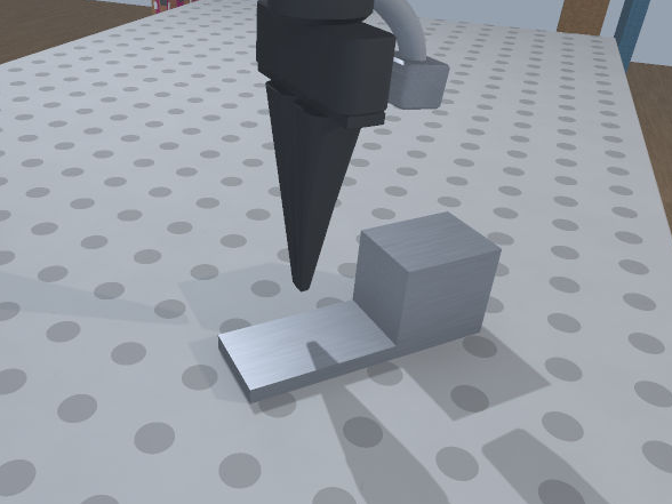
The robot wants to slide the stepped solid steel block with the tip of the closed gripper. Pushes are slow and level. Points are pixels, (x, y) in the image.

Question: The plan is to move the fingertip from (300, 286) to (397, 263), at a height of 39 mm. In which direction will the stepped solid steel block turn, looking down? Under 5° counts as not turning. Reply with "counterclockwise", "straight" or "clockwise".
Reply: clockwise
